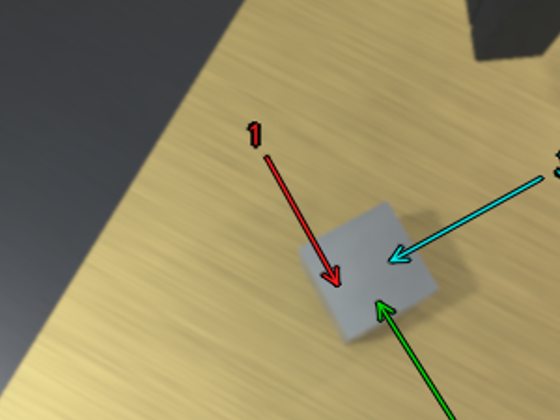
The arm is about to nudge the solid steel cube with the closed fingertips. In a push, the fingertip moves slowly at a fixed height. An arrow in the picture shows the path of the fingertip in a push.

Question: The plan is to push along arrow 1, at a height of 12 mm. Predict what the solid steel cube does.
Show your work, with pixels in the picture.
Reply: The push goes from (266, 157) to (337, 284).
In the picture, it goes mostly down.
The center of mass is at (365, 275).
The push's line passes left of the center of mass.
Pushing down, left of the center of mass, turns it counterclockwise.
Answer: It slides, and turns counterclockwise by about 40° (seen from above).
